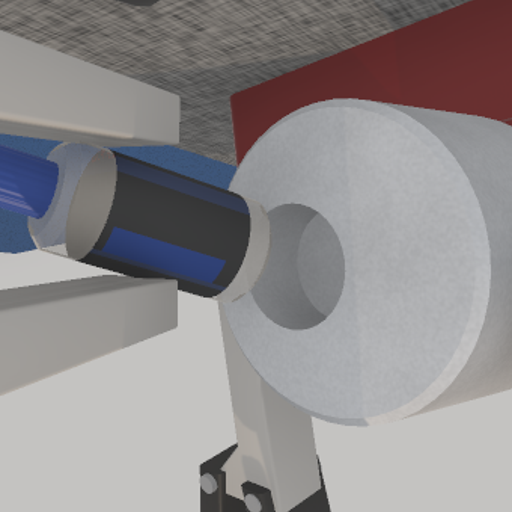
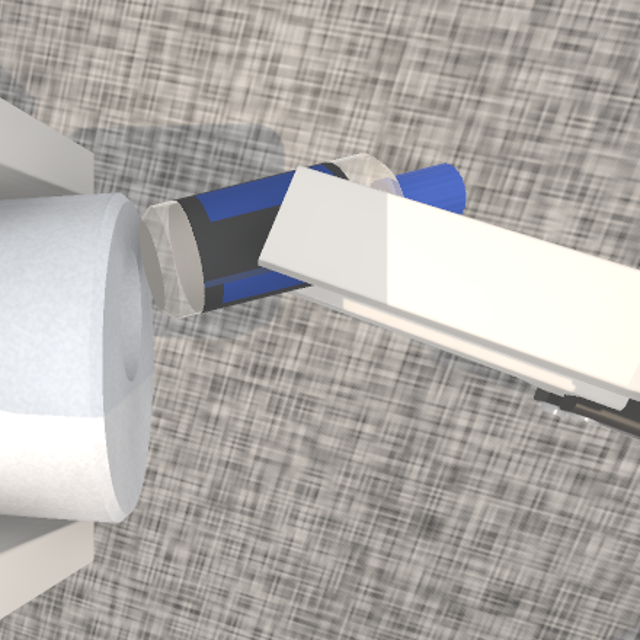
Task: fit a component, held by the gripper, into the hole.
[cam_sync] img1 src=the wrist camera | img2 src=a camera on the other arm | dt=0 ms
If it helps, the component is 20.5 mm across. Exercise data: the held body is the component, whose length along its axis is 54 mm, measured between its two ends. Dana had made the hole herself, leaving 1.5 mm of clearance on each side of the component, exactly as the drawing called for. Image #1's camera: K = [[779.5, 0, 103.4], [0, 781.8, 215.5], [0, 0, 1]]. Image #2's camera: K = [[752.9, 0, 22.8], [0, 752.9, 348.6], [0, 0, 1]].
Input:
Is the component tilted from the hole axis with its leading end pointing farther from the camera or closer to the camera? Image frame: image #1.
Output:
closer
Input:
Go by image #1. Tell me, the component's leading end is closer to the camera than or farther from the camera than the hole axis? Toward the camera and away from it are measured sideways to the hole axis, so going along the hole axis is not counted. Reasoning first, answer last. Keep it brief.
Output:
Image #1: leading end at (245, 253), hole at (292, 266)
Image #2: leading end at (151, 265), hole at (131, 315)
Let g be the gap along the axis, d the offset away from image #1's camera, and s the offset downward in image #1
s ≈ -2.9 mm
In image #1 it looks 8.5 mm out along the axis: 0.64 g + 0.77 d + 0.01 s = 8.5
In image #2 it looks 3.5 mm out along the axis: 0.99 g - 0.01 d - 0.16 s = 3.5
Solving: g = 3.2 mm, d = 8.5 mm
So: farther
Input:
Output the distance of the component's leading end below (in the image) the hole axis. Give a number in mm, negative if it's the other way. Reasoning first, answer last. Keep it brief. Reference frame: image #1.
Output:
Leading end at (245, 253), hole at (292, 266)
Gap along the axis ≈ 3.2 mm
Pushed straight in, it lands at (256, 252)
Its miss has a component of 15.6 px up in the image
Scale that way ≈ 5.28 px/mm
Offset = 15.6 / 5.28 = 3.0 mm
So: -3.0
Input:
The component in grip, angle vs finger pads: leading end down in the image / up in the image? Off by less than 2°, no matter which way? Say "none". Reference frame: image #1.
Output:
down
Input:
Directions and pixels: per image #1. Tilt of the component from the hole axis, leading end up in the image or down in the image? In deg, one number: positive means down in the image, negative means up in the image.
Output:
+17
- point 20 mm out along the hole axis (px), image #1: (214, 271)
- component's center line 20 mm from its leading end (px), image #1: (155, 224)
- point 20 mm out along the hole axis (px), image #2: (250, 313)
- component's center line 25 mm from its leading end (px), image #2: (289, 231)
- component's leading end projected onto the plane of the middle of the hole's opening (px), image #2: (133, 266)
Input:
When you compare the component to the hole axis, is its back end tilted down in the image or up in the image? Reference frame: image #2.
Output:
up
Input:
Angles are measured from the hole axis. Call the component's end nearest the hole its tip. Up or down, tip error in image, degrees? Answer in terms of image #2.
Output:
Down 13°
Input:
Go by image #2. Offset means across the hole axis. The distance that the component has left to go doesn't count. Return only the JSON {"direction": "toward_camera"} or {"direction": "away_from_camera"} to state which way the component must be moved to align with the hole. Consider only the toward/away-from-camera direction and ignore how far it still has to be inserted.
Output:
{"direction": "toward_camera"}
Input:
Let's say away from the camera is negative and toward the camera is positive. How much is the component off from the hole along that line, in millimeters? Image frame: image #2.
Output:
-2.7 mm
